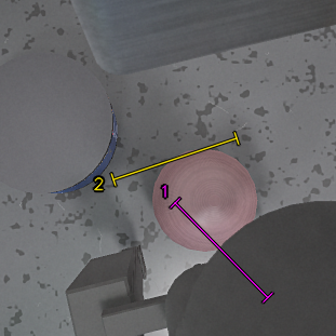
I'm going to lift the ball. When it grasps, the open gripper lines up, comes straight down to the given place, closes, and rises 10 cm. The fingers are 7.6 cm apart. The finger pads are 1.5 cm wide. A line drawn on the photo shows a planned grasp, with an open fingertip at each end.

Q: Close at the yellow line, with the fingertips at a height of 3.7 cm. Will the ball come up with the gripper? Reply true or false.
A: false
